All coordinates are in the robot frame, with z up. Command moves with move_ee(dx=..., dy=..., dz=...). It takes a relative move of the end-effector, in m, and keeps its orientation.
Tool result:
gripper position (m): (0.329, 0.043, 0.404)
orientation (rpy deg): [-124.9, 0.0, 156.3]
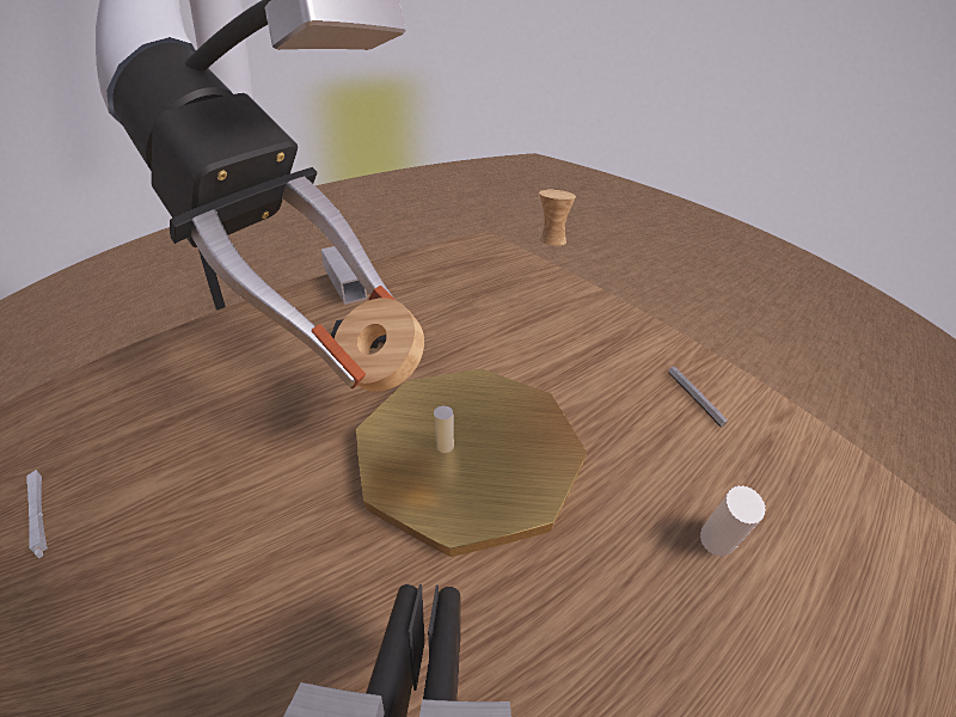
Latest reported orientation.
[-124.9, 0.0, 156.3]
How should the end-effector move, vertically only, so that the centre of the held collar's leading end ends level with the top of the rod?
move_ee(dx=0.000, dy=0.000, dz=-0.023)
